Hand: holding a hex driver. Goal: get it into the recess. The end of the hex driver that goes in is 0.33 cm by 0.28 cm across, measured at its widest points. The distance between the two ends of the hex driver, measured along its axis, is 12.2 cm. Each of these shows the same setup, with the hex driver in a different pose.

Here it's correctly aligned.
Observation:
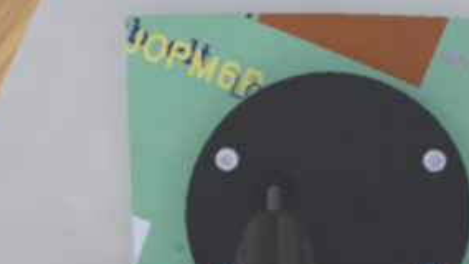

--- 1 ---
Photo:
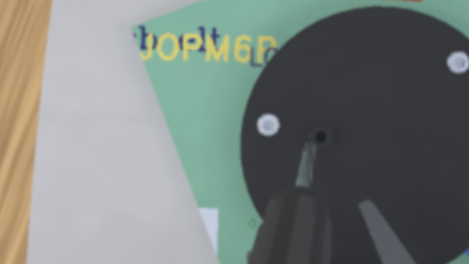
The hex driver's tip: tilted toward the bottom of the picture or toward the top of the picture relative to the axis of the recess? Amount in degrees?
7° up

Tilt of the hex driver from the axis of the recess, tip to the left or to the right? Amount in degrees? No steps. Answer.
5° right
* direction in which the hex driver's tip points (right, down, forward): [0.09, -0.42, 0.90]

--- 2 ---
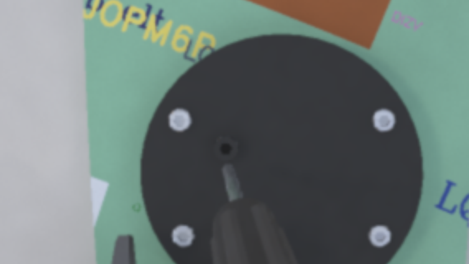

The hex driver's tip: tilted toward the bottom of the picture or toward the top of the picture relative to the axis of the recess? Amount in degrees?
2° up

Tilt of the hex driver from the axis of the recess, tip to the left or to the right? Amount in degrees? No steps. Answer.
7° left
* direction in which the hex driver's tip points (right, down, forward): [-0.12, -0.36, 0.93]

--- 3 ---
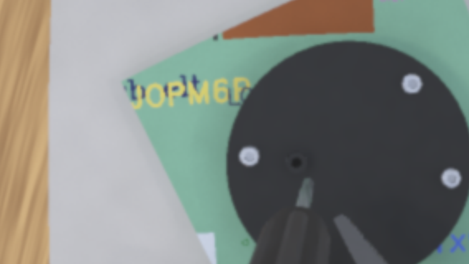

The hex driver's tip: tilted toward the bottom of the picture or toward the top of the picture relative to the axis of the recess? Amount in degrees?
1° up

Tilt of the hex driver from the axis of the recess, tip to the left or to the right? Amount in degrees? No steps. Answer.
5° right
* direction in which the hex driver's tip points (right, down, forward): [0.09, -0.32, 0.94]

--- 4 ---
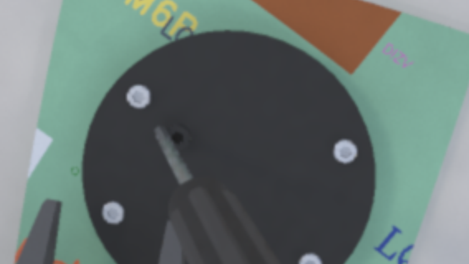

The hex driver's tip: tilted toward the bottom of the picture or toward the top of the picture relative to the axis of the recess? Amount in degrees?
6° up

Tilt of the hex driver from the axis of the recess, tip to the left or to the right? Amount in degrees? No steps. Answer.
18° left
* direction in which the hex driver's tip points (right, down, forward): [-0.28, -0.45, 0.84]

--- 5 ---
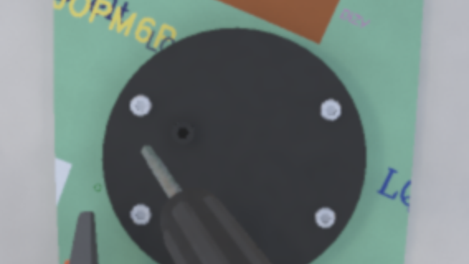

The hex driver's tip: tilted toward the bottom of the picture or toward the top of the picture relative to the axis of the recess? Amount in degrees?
6° up

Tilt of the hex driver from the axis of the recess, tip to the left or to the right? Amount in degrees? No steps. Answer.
15° left
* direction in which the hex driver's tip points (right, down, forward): [-0.32, -0.40, 0.86]

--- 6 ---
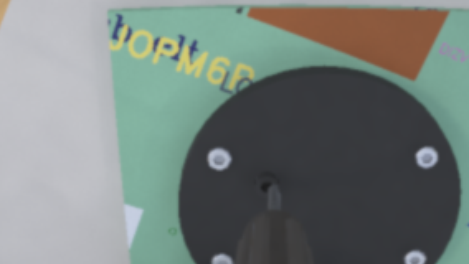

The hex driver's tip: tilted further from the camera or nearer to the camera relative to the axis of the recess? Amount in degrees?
17° further

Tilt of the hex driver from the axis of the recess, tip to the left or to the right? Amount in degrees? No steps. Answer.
1° right
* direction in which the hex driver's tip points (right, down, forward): [0.00, -0.31, 0.95]

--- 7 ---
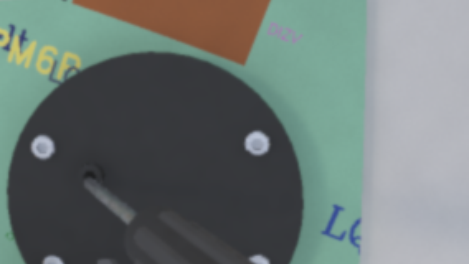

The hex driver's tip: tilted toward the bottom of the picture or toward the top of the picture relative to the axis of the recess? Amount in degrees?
0°

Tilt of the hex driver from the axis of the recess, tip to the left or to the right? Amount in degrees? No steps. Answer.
27° left
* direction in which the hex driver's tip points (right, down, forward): [-0.46, -0.31, 0.83]
